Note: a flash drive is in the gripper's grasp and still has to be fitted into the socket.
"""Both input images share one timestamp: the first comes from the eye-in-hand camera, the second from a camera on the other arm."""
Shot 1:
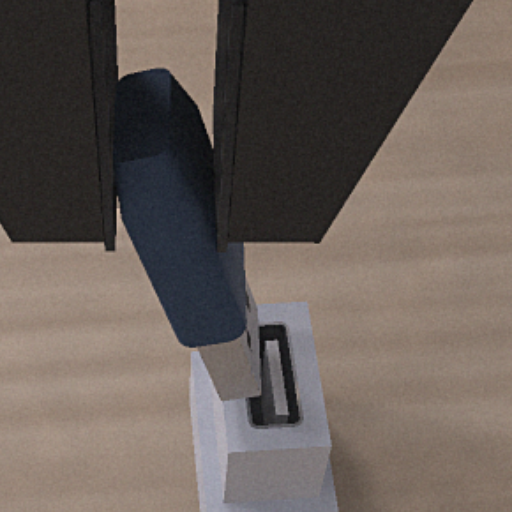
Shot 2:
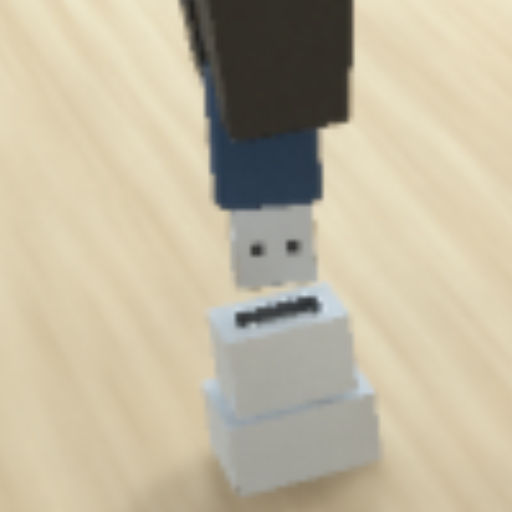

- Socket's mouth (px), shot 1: (269, 373)
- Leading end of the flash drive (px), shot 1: (240, 354)
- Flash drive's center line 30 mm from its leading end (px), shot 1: (162, 165)
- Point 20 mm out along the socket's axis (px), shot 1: (284, 270)
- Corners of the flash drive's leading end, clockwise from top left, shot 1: (219, 314), (258, 308), (262, 396), (220, 403)
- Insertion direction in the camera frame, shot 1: [-0.01, 0.58, 0.82]
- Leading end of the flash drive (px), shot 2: (275, 283)
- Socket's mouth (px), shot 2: (277, 312)
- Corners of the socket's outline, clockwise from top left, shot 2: (231, 314), (313, 294), (324, 310), (241, 330)
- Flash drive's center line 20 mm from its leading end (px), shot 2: (264, 149)
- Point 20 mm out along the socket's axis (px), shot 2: (261, 190)
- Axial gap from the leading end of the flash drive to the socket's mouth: 2.9 mm
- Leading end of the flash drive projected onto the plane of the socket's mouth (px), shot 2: (277, 300)
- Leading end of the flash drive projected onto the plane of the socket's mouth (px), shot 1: (238, 367)

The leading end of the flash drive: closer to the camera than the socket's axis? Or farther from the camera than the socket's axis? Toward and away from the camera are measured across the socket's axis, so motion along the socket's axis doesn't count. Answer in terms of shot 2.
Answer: Farther

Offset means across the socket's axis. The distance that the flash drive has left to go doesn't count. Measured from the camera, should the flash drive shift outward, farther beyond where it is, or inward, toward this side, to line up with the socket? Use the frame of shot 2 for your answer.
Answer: Inward

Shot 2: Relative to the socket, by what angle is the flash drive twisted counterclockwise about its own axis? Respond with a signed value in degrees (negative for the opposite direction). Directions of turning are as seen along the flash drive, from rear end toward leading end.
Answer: -4

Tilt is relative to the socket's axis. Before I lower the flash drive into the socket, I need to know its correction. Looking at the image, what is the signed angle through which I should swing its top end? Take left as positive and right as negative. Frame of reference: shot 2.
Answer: 3°

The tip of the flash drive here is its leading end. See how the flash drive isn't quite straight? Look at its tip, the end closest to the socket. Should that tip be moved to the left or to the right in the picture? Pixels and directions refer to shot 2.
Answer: Right

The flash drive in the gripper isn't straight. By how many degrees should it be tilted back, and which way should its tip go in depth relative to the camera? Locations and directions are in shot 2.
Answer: 17°, tip away from the camera

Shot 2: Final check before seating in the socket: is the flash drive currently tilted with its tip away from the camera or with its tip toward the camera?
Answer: It is tilted with its tip 17° toward the camera.

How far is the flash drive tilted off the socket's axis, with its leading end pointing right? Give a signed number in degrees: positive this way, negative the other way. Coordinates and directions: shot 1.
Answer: 17
